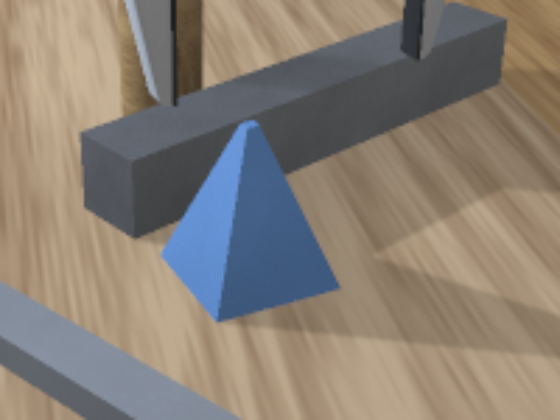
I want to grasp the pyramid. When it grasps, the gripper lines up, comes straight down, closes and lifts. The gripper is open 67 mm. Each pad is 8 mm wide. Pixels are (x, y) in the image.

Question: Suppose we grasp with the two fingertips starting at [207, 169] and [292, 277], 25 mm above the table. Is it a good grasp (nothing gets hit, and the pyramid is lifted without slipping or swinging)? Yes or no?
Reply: Yes
